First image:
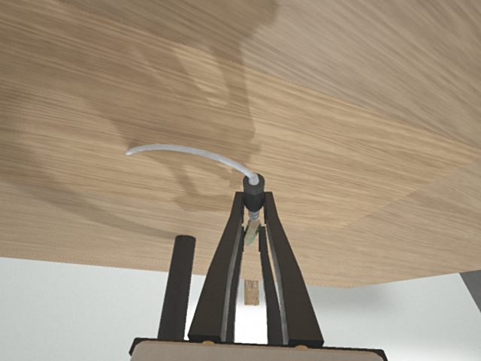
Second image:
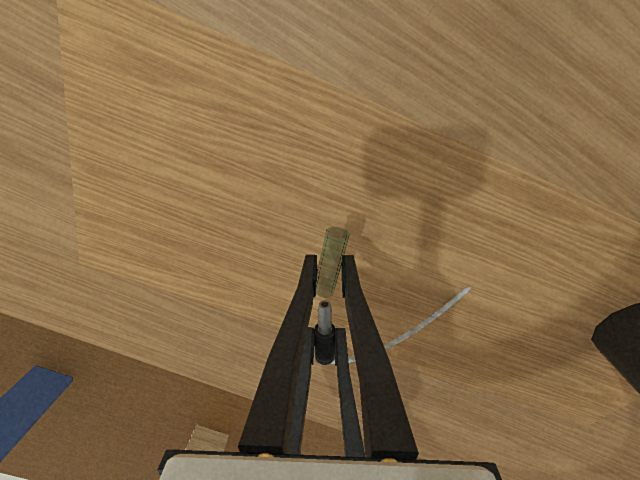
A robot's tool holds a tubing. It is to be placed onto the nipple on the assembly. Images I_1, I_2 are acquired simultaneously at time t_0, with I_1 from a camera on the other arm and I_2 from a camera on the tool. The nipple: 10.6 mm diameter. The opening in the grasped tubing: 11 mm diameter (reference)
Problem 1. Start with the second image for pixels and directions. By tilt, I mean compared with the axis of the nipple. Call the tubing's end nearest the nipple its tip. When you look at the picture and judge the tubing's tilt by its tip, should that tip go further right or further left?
The tip should go further right.
